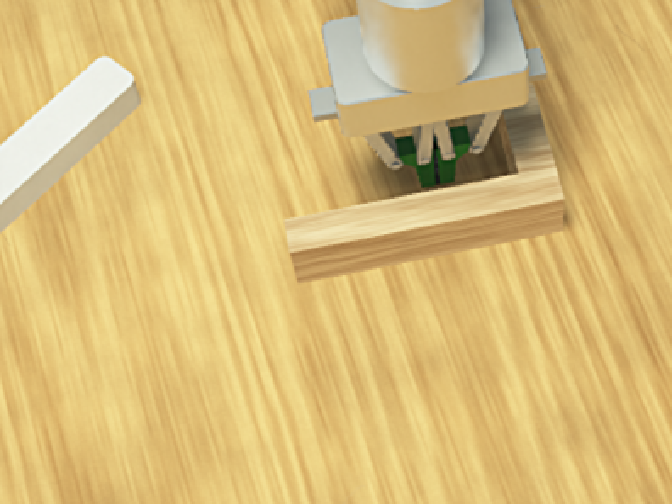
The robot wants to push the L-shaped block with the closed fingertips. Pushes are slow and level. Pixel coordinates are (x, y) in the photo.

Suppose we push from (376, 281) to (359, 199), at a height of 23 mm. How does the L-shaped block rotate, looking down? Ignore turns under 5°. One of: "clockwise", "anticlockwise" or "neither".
clockwise

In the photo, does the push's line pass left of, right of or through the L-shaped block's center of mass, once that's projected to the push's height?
Left of it

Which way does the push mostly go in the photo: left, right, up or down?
up
